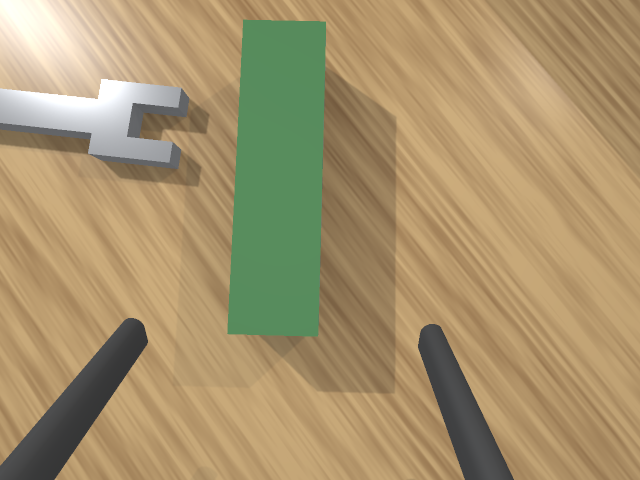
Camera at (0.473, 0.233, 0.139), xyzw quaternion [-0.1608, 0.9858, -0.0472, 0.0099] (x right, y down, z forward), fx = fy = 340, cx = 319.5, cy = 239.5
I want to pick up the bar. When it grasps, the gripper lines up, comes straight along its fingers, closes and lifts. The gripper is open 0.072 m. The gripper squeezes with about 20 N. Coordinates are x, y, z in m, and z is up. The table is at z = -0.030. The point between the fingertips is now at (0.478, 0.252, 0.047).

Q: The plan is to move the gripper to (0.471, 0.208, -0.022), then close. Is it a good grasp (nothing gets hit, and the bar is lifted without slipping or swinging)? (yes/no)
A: no

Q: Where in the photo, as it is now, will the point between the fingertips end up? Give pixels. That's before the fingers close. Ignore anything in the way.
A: (343, 224)

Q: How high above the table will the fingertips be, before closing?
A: 0.008 m
